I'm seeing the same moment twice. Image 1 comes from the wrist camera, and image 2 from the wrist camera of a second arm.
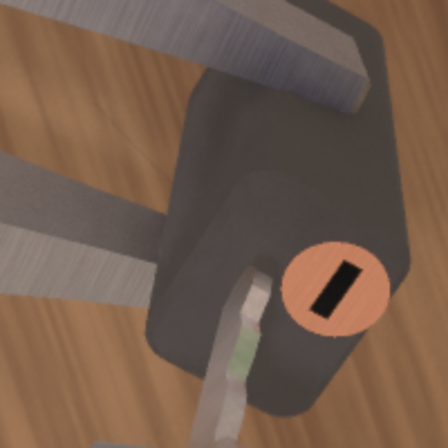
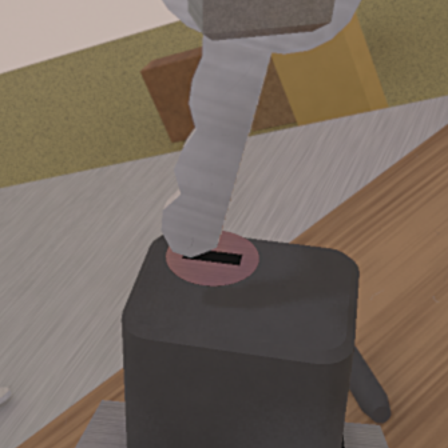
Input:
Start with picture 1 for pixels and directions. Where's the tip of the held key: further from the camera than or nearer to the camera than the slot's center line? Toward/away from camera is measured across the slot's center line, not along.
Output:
nearer

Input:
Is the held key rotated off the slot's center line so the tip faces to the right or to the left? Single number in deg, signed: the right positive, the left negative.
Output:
+6.8

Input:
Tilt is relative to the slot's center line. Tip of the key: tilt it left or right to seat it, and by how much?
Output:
Left by 6.8°

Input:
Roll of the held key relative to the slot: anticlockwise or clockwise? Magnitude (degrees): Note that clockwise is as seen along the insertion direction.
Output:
1.3 degrees clockwise

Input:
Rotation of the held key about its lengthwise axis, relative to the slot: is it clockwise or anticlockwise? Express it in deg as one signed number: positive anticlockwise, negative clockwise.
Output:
-1.3

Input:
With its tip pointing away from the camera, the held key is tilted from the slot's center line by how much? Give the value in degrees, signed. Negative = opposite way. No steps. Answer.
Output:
-9.2

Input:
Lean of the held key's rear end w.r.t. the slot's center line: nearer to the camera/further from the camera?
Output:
further
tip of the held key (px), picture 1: (253, 275)
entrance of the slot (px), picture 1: (335, 289)
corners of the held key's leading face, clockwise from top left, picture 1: (249, 264), (266, 274), (256, 287), (239, 277)
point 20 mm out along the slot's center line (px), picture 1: (338, 374)
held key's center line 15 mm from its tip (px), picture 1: (233, 356)
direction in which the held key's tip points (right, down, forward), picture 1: [0.18, -0.48, 0.86]
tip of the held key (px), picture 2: (183, 249)
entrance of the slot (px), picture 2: (212, 256)
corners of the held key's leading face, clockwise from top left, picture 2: (177, 240), (194, 246), (190, 257), (172, 251)
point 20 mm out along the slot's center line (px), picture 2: (215, 148)
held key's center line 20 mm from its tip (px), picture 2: (213, 131)
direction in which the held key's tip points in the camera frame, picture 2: [-0.20, 0.82, 0.54]
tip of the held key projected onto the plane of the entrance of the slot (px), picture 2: (183, 310)
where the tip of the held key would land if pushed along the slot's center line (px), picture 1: (256, 233)

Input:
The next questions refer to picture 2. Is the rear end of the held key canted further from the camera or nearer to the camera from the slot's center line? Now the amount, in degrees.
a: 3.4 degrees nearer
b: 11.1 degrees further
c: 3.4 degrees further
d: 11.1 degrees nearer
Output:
a

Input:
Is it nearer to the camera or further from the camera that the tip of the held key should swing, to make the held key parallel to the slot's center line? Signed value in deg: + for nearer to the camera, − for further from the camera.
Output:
+3.4

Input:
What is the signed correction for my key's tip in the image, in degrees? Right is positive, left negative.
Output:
10.9°

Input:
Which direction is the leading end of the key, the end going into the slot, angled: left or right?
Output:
left
